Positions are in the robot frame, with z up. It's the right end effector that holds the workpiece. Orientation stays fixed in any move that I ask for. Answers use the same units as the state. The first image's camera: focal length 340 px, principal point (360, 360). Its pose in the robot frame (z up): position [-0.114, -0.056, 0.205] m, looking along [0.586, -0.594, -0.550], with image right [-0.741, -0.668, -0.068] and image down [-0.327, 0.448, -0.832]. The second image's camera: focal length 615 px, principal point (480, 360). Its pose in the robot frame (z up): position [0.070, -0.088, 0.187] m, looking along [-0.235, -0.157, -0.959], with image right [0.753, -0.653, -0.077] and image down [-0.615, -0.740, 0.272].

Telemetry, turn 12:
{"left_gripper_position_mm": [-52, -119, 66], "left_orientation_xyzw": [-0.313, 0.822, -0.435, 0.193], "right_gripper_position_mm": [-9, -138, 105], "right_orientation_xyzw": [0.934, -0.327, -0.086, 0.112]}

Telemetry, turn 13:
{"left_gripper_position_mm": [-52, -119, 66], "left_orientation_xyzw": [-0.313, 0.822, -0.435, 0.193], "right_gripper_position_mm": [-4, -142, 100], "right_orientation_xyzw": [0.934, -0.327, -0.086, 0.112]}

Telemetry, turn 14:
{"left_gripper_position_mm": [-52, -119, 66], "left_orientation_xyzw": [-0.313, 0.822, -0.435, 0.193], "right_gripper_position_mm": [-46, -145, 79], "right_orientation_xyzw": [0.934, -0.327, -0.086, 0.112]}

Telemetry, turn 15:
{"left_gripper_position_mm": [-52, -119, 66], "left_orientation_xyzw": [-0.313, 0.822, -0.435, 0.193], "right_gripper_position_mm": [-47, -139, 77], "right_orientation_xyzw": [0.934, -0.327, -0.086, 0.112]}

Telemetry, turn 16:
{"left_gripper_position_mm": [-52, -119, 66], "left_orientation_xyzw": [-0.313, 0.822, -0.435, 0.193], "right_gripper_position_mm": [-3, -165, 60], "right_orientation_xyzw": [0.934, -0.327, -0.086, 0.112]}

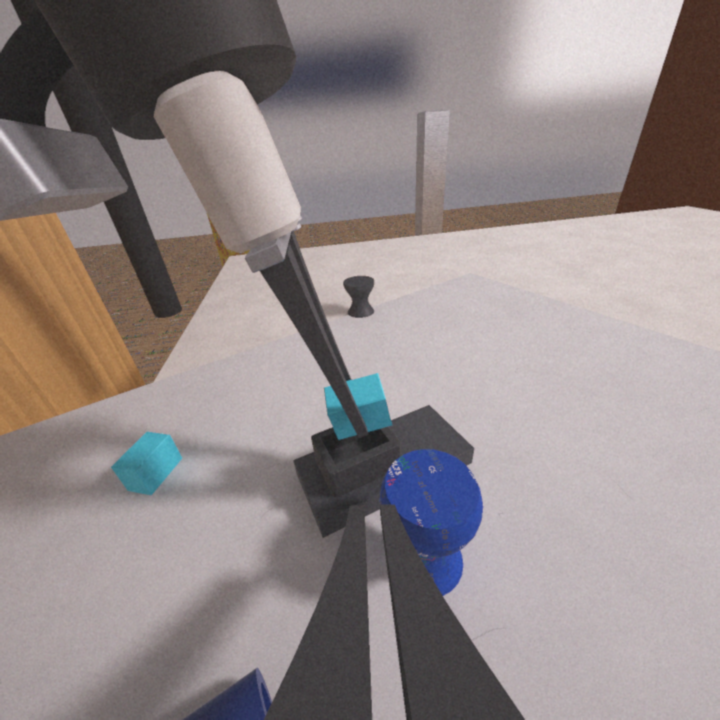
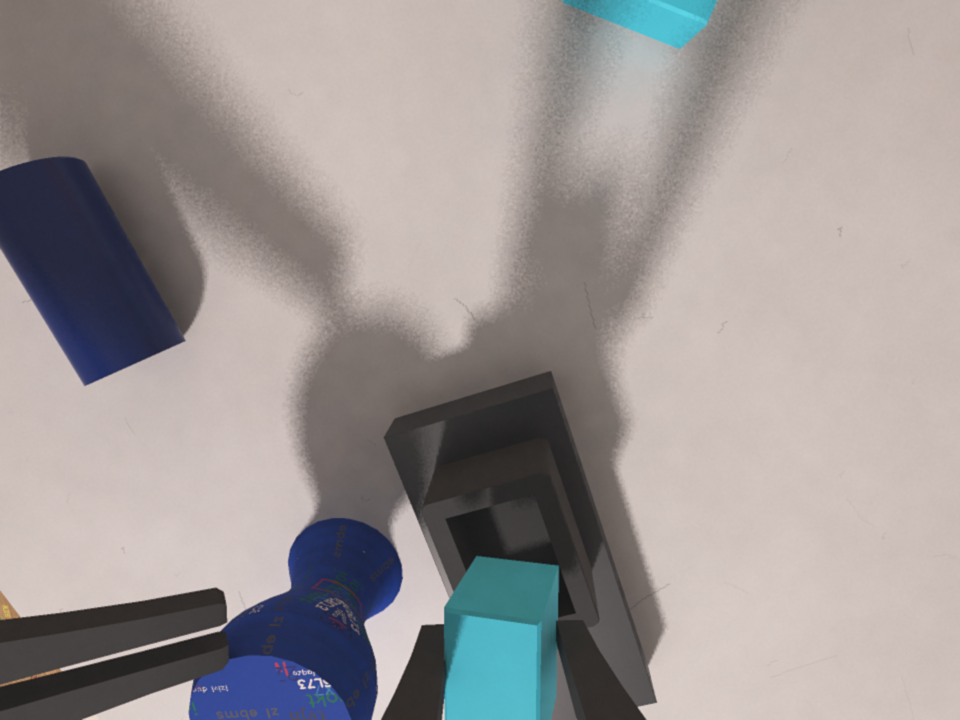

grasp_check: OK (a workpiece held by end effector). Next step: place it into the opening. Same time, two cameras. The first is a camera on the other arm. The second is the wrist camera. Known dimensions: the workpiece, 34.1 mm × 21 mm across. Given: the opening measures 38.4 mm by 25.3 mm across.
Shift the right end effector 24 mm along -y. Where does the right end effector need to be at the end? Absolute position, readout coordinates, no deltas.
[-3, -189, 60]

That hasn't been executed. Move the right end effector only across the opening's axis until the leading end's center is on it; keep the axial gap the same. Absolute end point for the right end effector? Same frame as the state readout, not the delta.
[0, -159, 60]
